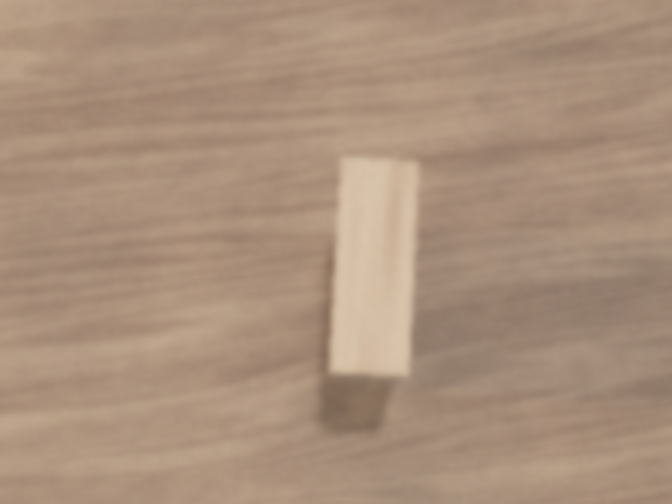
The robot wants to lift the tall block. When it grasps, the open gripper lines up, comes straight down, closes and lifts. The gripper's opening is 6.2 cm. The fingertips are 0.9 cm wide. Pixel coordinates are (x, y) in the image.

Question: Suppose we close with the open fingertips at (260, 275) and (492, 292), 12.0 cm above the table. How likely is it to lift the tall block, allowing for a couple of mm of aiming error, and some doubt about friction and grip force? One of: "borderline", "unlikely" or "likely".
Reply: likely
